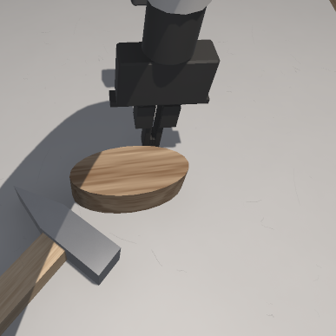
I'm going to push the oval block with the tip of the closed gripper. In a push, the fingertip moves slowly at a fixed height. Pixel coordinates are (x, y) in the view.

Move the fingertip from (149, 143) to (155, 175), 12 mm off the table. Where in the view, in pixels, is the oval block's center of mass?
(128, 179)

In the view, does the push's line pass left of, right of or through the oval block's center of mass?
Right of it

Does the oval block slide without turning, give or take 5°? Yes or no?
No
